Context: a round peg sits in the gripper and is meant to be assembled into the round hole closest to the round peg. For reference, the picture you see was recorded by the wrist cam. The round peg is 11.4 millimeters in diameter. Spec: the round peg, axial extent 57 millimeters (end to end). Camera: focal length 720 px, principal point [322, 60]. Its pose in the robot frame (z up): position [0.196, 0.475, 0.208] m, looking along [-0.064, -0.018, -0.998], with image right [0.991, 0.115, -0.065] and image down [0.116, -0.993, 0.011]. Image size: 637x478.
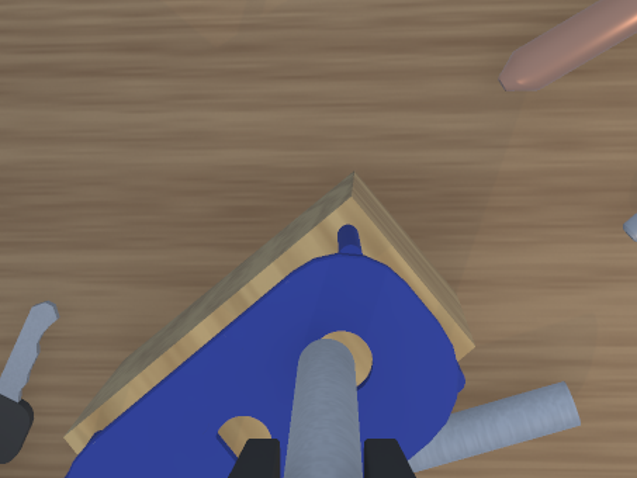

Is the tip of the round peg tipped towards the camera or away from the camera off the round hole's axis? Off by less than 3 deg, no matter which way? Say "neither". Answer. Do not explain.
neither
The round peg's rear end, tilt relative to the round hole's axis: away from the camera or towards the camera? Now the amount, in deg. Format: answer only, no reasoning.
away, 0.9 deg
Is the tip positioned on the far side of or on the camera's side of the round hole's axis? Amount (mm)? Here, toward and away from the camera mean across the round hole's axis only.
far side, 0.2 mm
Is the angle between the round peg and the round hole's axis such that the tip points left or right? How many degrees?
right, 0.5 deg
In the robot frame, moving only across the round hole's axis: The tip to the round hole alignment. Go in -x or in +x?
+x
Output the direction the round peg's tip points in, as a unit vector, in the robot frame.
[-0.04, -0.04, -1.00]
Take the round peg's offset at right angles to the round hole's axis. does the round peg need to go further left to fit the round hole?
no
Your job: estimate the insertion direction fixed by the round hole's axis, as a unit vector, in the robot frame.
[-0.05, -0.05, -1.00]
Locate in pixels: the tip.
[326, 367]
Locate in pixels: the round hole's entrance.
[341, 363]
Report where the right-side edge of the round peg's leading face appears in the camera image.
[355, 367]
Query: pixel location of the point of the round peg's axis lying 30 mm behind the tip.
[324, 444]
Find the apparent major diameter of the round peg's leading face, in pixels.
58 px
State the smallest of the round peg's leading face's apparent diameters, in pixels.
57 px
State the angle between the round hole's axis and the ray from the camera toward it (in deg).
20.8 deg
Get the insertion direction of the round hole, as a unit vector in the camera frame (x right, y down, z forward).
[0.01, 0.04, 1.00]
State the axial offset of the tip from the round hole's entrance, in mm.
1.5 mm
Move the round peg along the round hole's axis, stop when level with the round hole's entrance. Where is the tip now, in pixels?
[326, 364]
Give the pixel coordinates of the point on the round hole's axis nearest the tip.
[341, 365]
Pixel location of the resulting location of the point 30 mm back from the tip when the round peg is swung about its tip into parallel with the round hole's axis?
[325, 441]
